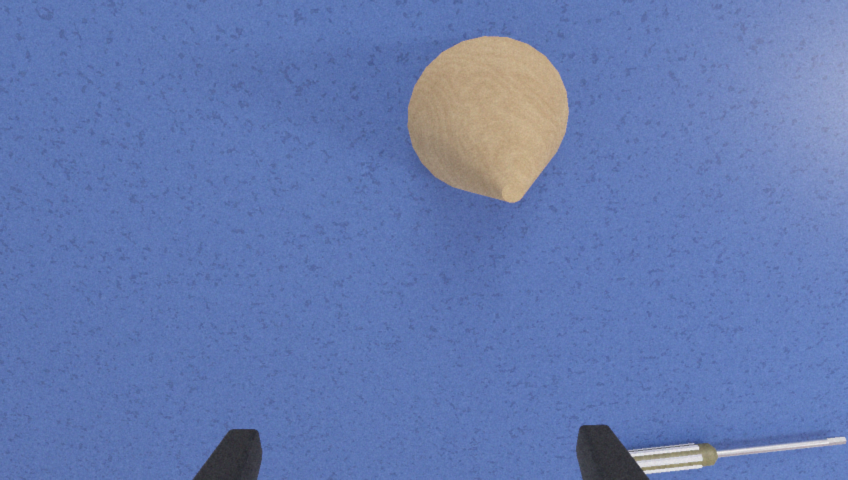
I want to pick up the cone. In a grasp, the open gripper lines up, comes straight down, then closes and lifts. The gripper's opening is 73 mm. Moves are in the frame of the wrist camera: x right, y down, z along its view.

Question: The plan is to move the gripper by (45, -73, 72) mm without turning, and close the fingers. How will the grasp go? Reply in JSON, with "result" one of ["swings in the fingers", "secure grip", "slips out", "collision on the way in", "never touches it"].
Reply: {"result": "secure grip"}
